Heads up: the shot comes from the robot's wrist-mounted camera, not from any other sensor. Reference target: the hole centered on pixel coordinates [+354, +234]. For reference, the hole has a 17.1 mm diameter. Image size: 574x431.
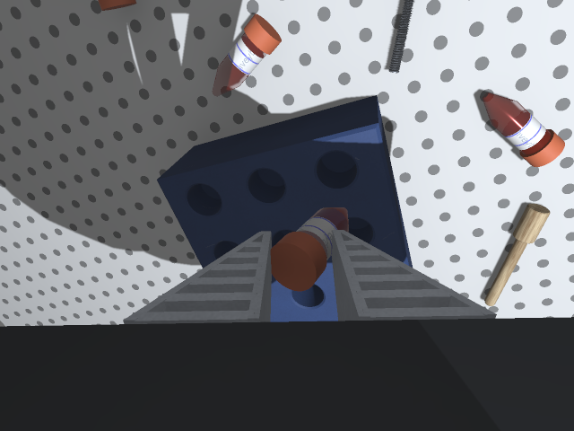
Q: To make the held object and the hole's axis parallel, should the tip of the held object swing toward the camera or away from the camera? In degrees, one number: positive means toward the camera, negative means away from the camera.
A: 3

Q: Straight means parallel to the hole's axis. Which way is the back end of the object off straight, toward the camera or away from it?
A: Toward the camera, by 3°.

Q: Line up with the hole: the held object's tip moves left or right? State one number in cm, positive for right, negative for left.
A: 0.5

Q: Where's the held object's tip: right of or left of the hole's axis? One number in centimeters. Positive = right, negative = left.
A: -0.5

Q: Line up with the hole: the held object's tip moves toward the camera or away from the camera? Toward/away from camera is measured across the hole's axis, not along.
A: away

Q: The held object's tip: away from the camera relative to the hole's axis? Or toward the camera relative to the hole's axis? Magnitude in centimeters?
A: toward, 2.5 cm

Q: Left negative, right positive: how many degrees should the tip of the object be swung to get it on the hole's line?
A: -18°

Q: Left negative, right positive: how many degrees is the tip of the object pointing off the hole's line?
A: 18°

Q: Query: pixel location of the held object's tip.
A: (343,211)

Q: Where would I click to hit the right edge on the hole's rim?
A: (373,236)

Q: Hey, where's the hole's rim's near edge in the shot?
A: (355,218)

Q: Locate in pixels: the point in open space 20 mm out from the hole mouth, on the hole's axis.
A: (352,261)

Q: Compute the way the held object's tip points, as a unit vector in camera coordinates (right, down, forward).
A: [0.48, -0.41, 0.78]

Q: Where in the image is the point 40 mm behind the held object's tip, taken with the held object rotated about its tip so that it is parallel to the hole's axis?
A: (335,279)

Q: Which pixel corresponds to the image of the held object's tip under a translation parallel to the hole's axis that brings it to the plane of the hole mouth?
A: (346,185)

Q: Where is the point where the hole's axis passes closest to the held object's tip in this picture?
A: (352,264)
